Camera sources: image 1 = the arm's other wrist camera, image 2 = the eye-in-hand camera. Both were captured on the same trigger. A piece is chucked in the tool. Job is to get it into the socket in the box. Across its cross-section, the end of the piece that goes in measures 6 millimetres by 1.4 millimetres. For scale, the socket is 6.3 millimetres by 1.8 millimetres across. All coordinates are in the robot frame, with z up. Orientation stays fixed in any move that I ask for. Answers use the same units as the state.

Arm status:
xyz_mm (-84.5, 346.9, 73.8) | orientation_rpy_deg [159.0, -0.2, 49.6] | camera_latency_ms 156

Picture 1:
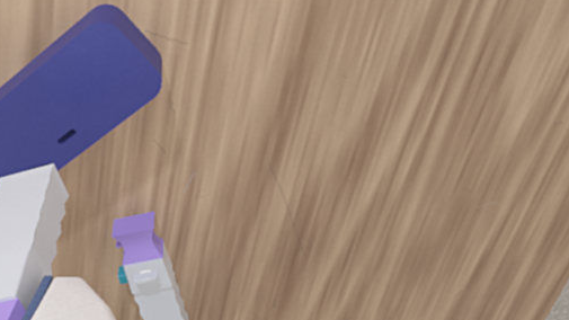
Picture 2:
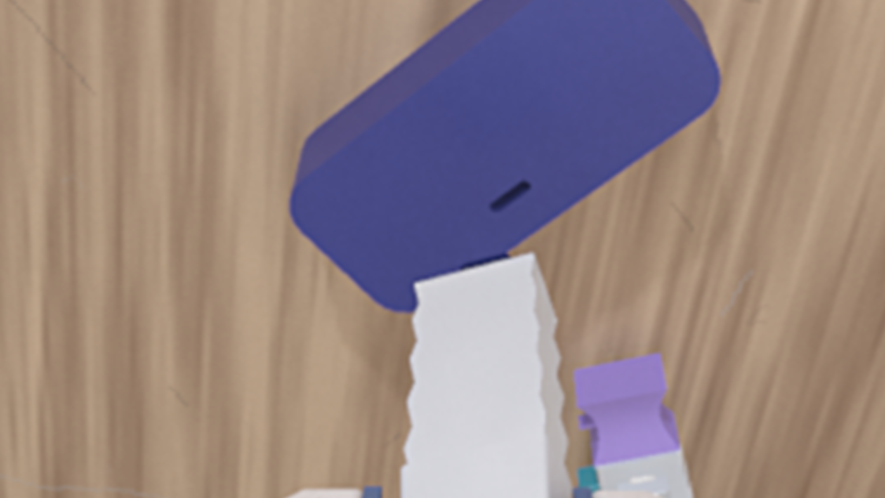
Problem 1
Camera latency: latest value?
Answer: 156 ms

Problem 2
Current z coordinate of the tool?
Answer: 73.8 mm

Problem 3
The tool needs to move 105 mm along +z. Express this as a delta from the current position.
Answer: (0.0, 0.0, 105.0)
